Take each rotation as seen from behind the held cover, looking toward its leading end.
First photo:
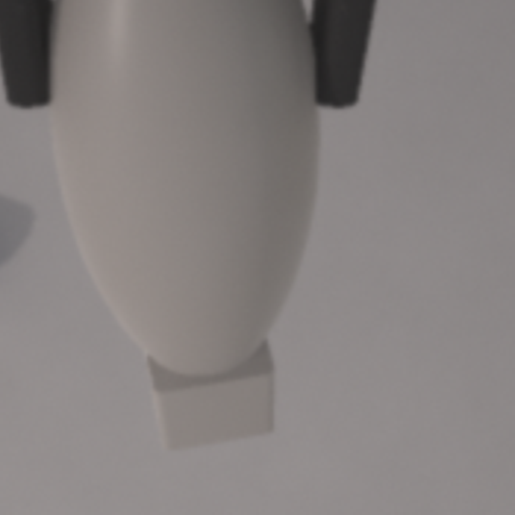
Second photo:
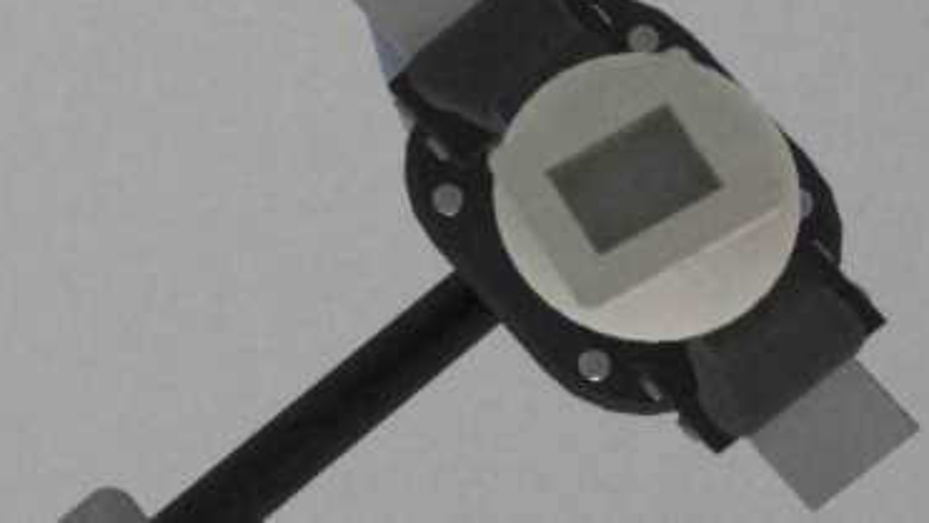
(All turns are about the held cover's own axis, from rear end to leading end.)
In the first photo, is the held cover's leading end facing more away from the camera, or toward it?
away
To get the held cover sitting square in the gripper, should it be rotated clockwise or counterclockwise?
clockwise
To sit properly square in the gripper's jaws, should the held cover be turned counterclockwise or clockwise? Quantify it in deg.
clockwise, 9°
